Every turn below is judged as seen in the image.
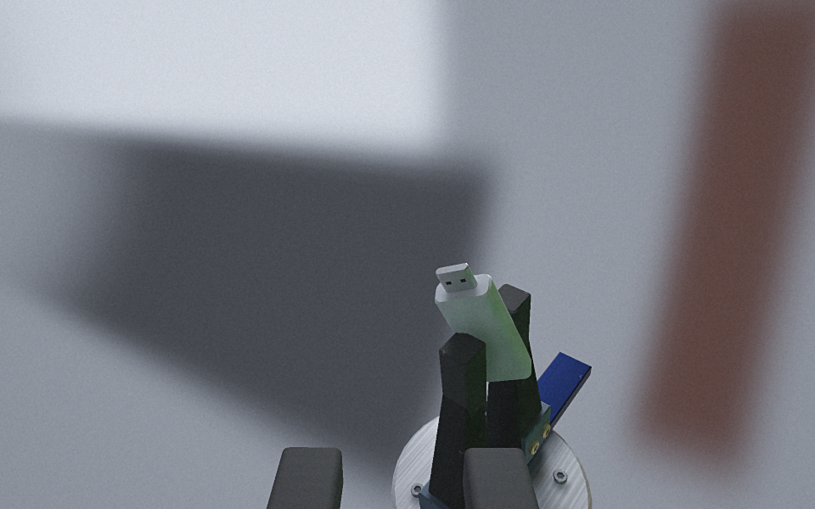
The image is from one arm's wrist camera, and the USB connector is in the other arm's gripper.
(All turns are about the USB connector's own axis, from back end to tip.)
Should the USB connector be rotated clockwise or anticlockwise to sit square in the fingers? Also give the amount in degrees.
clockwise, 27°
